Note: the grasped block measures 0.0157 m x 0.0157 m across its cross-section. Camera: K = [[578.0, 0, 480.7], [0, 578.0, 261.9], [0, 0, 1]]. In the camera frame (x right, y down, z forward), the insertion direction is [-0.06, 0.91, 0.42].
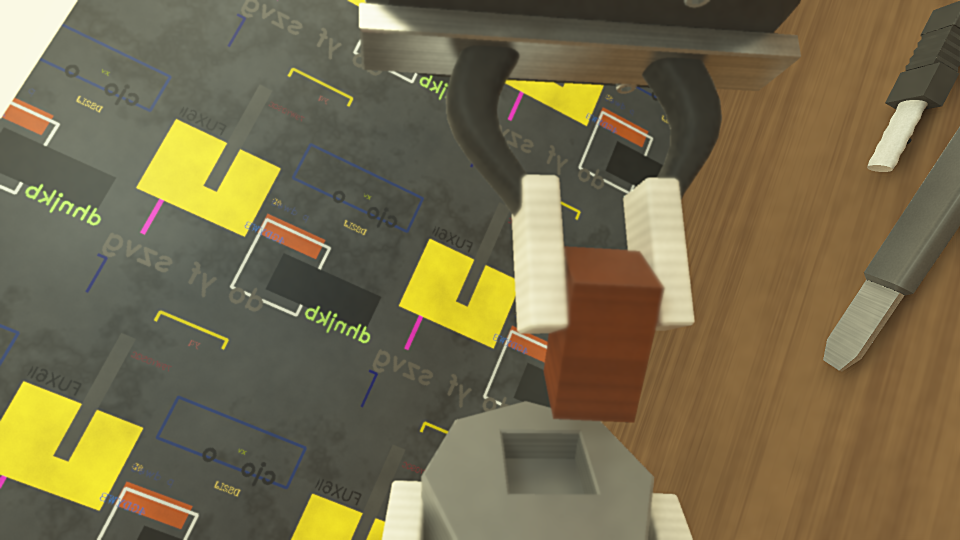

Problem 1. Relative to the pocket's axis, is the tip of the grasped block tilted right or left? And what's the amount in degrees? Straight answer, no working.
Left, 1 deg
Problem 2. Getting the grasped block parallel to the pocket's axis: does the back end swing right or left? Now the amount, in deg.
Left, 1 deg
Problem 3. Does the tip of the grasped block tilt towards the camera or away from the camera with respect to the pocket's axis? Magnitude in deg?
0 deg
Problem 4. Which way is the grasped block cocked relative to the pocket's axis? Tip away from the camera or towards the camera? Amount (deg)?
0 deg
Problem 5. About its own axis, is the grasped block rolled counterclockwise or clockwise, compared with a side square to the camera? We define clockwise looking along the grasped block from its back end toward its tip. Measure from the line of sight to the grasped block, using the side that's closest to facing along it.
Counterclockwise
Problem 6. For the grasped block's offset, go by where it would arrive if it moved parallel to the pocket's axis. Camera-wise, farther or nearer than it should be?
Farther
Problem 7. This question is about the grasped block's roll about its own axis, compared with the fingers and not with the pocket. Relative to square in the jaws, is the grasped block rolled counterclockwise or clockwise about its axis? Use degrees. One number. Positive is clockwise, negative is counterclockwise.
8
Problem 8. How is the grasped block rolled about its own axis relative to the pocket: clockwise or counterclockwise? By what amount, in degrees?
Clockwise, 2 deg
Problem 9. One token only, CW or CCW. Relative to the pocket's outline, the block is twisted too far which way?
CW
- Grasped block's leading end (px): [586, 395]
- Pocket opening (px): [547, 459]
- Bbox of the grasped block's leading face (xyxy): [543, 371, 634, 423]
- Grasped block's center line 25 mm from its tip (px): [605, 286]
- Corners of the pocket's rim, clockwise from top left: [502, 430], [579, 431], [597, 492], [509, 492]
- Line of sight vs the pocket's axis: 47 deg
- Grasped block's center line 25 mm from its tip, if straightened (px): [604, 286]
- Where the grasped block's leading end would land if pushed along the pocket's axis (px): [578, 440]
